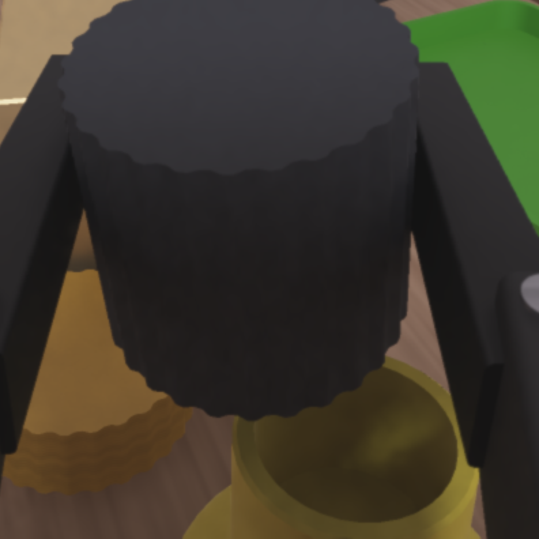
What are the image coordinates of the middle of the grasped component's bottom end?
[256, 288]
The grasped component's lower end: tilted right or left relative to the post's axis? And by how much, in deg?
4 degrees right
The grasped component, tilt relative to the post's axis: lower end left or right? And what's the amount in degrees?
4 degrees right
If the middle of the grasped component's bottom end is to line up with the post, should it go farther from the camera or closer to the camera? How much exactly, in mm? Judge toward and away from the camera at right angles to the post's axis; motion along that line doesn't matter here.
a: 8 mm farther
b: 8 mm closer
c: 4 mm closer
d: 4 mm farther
b
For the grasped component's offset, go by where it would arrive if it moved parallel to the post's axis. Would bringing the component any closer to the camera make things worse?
No
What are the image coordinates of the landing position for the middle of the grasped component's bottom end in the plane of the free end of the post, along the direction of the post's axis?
[254, 371]
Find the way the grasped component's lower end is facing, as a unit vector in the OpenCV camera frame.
[0.07, 0.83, 0.55]
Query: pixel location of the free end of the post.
[354, 433]
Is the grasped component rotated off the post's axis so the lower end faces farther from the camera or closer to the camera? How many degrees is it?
9 degrees farther
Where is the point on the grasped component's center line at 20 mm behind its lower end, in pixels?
[245, 151]
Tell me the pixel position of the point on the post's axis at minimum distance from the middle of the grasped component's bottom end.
[362, 346]
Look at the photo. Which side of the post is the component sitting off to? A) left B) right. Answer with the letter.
A
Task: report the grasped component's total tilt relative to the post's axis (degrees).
10
